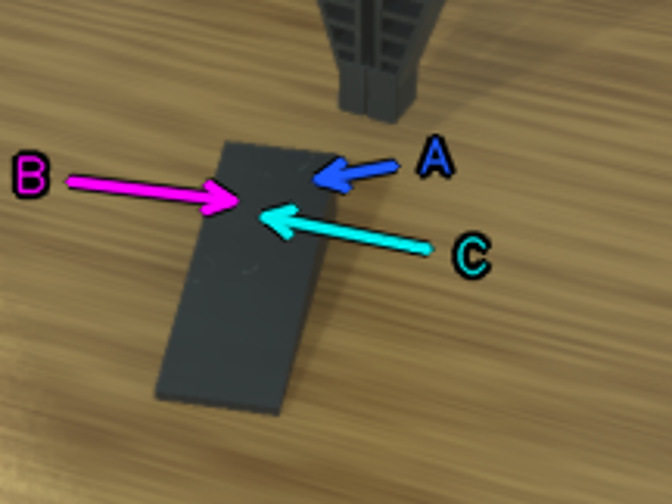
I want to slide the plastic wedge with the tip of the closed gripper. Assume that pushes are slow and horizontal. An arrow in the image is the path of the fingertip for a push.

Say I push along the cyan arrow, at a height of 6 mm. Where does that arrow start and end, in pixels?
From (427, 249) to (266, 216)

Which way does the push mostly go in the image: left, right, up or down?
left

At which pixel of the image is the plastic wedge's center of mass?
(258, 256)

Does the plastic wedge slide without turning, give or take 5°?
No.
